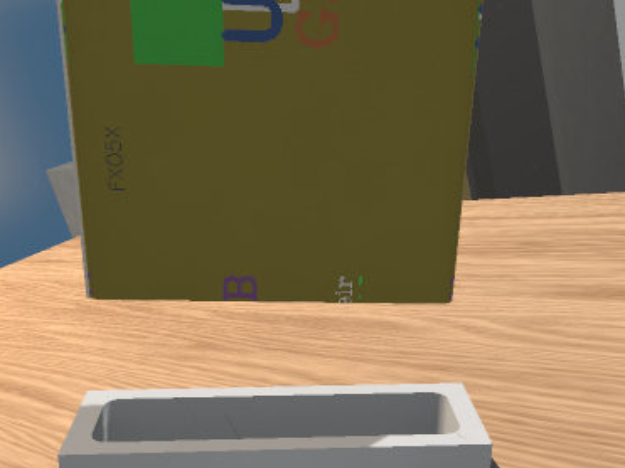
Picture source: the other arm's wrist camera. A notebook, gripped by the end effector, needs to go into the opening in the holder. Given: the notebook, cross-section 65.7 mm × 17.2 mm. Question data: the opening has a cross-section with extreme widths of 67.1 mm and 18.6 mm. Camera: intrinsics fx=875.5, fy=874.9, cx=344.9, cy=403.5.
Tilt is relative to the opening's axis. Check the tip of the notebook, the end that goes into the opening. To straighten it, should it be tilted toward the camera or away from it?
Toward the camera

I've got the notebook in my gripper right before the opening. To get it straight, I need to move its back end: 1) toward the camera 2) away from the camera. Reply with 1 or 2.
2

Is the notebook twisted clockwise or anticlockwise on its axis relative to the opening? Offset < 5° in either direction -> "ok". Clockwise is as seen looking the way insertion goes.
ok

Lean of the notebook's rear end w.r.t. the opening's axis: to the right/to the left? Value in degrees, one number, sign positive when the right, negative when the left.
1

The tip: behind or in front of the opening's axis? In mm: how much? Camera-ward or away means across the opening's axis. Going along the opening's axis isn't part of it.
9 mm behind

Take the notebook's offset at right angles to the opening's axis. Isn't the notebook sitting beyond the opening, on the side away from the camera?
Yes
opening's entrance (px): x=278, y=415
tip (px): x=273, y=285
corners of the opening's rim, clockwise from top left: x=105, y=399, x=444, y=392, x=463, y=433, x=88, y=442
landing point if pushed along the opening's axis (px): x=275, y=395
